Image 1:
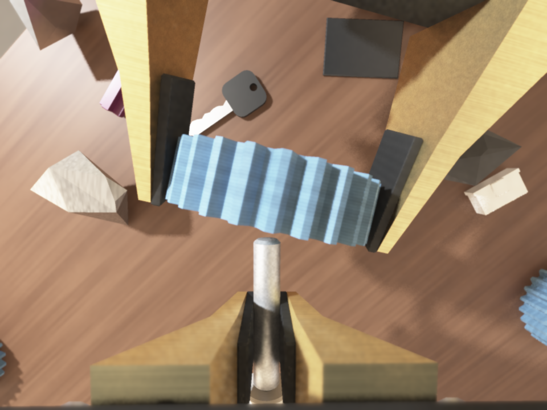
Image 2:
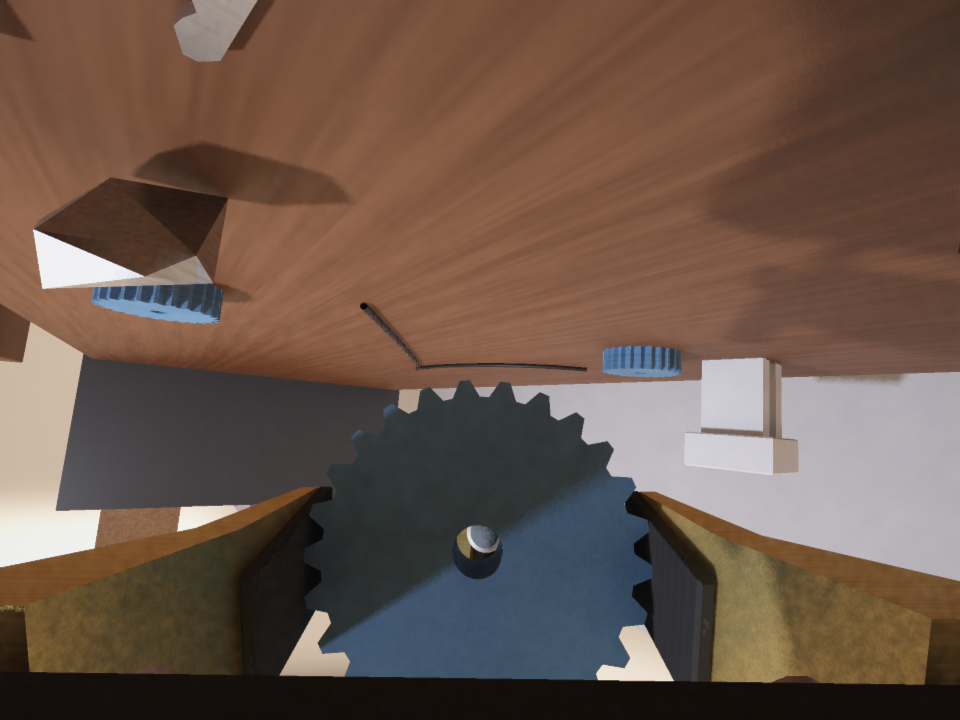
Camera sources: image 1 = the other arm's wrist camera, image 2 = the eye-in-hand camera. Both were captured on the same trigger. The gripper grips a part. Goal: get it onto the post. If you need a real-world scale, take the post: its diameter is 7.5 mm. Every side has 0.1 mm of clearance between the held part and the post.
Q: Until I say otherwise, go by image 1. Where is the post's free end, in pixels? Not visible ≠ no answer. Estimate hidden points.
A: (267, 239)

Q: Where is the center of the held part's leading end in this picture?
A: (267, 218)

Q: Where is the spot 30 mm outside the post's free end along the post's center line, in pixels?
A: (267, 128)

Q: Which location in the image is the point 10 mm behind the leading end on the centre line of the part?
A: (275, 182)

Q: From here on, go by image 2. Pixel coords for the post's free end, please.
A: (484, 533)

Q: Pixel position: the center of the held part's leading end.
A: (477, 537)

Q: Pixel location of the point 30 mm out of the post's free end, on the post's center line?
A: (438, 562)

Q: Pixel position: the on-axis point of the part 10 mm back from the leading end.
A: (477, 546)

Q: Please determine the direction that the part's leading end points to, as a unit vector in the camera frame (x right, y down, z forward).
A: [0.00, 0.22, 0.98]

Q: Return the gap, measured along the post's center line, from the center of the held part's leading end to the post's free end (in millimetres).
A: 6 mm

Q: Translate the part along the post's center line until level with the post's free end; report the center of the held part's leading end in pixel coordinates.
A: (484, 533)

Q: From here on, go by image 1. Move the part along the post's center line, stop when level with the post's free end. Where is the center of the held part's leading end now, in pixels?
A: (267, 239)

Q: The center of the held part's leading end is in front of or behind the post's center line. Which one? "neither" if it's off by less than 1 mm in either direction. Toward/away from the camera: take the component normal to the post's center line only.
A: neither

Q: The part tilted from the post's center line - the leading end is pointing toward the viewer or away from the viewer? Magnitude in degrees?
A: Toward, 1°

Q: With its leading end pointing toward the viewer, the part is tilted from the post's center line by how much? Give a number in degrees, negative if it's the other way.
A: 1

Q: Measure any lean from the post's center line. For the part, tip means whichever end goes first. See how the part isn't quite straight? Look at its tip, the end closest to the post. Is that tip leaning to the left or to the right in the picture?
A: Left

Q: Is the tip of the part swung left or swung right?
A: It's swung left.
